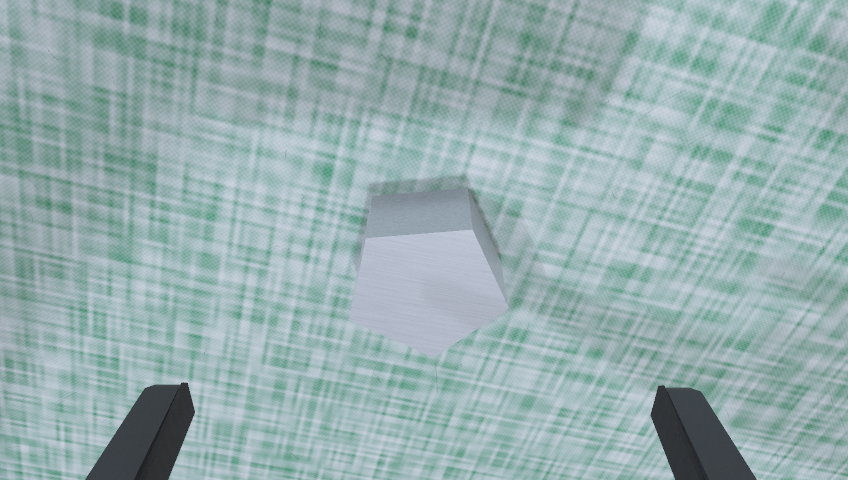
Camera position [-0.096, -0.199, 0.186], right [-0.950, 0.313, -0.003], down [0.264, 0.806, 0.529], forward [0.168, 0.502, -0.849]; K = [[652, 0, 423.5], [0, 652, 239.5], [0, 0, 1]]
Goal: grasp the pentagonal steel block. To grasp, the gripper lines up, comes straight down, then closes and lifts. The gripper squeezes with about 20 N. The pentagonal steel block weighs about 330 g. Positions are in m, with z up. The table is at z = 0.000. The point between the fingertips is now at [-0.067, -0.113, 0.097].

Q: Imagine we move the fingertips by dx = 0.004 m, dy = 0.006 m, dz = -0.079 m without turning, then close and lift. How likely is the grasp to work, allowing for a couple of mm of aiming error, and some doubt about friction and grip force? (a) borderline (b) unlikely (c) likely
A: c

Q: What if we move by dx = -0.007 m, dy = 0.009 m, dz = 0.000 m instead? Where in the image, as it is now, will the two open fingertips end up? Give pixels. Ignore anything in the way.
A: [248, 420] and [698, 423]

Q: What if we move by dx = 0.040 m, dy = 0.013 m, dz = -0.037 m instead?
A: [124, 361] and [462, 363]

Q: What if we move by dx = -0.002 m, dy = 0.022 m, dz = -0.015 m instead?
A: [267, 414] and [655, 417]
